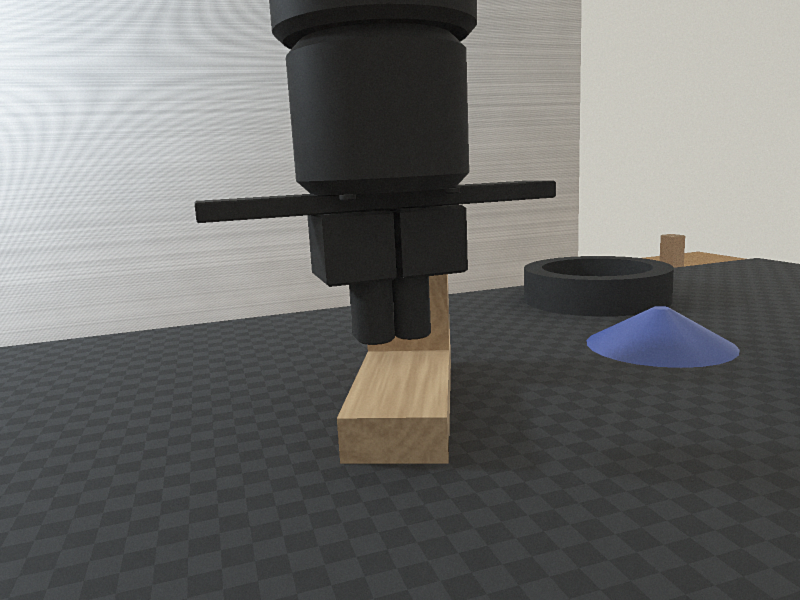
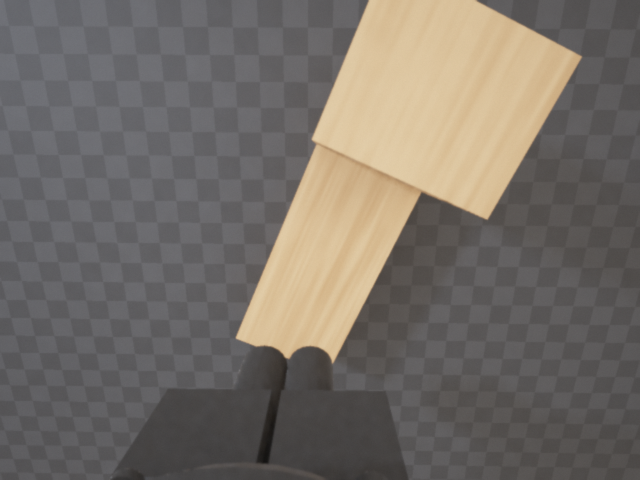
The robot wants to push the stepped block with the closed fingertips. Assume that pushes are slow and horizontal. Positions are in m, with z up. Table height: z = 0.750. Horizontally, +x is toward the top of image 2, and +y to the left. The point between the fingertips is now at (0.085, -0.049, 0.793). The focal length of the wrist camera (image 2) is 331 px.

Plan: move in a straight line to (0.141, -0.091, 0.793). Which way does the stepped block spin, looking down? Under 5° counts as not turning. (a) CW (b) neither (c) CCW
c

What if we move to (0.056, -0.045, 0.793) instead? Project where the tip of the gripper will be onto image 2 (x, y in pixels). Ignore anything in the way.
(277, 450)

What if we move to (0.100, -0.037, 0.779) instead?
(253, 306)

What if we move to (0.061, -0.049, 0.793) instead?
(290, 437)

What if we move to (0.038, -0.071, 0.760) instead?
(348, 416)

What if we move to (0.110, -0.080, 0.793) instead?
(397, 294)

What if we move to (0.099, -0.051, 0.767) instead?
(299, 293)

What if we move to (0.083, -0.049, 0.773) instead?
(294, 343)
